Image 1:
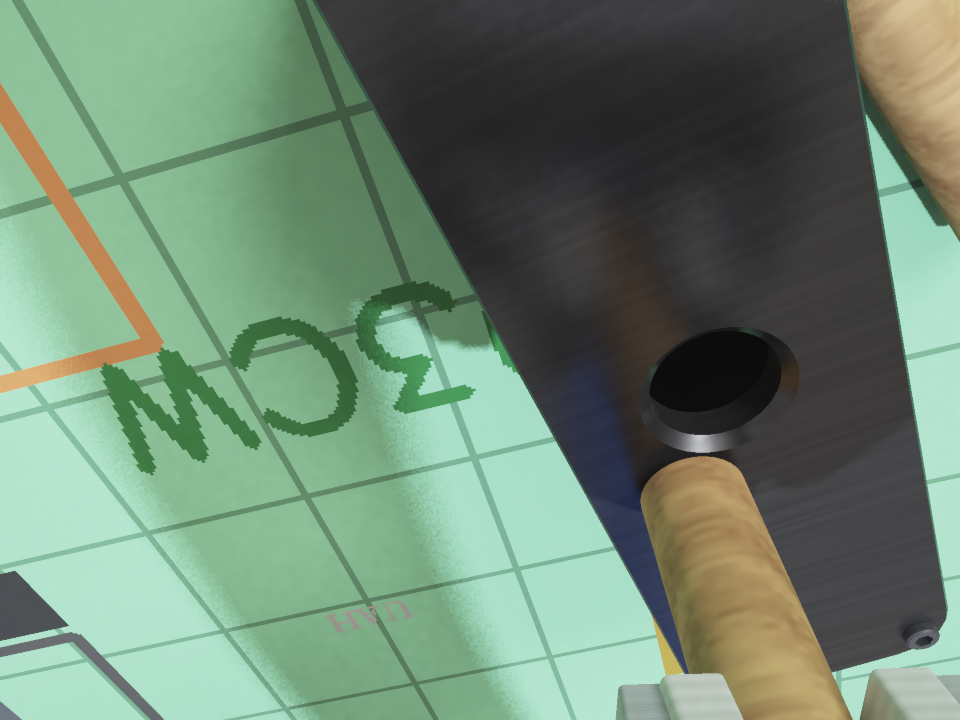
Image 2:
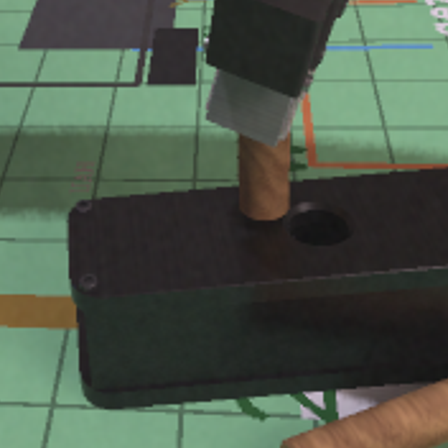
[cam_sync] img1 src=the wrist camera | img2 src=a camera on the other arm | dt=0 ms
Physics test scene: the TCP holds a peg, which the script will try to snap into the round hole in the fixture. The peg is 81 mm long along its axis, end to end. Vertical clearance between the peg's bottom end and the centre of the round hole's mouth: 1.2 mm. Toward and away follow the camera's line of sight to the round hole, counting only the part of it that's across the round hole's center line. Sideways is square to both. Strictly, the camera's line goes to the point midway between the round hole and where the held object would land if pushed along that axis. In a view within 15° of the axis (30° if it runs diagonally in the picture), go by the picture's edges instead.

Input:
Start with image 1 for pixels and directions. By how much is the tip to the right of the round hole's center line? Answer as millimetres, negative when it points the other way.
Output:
-8.4
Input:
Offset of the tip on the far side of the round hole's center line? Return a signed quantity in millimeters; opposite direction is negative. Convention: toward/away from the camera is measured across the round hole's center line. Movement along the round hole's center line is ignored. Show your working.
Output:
Image 1: tip at (691, 490), round hole at (718, 393)
Image 2: tip at (263, 207), round hole at (318, 223)
Let g be the gap along the axis, d the offset away from image 1's camera, and s the offset to the right in image 1
s ≈ -8.4 mm
In image 1 it looks 11.2 mm out along the axis: 0.68 g + 0.74 d + 0.04 s = 11.2
In image 2 it looks 3.5 mm out along the axis: 0.79 g - 0.16 d - 0.59 s = 3.5
Solving: g = 1.1 mm, d = 14.6 mm
So: 14.6
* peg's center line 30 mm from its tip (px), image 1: (762, 684)
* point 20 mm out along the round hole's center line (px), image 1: (771, 505)
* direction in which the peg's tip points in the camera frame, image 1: [-0.04, -0.58, 0.81]
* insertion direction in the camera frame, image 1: [-0.04, -0.58, 0.81]
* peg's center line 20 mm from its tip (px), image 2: (263, 151)
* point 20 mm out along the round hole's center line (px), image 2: (320, 166)
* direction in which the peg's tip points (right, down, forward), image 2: [0.08, 0.88, 0.46]
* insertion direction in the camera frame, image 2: [0.08, 0.88, 0.46]
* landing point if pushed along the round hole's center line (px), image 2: (263, 210)
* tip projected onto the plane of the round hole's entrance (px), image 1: (688, 484)
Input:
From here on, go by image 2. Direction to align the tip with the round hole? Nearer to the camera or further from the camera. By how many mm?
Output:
nearer, 4.7 mm
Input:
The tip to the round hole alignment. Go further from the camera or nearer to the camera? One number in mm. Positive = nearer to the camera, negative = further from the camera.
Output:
4.7
